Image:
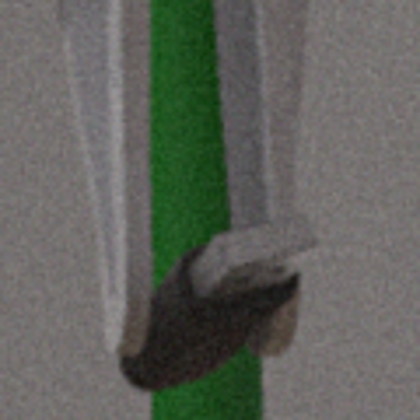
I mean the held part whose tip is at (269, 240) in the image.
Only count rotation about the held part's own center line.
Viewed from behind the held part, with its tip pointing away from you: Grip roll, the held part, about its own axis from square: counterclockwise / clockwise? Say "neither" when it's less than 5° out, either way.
clockwise
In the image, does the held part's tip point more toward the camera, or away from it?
toward
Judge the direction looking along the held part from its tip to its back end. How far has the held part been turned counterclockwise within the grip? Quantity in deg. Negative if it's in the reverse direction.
18
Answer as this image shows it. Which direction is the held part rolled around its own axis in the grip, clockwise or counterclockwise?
counterclockwise
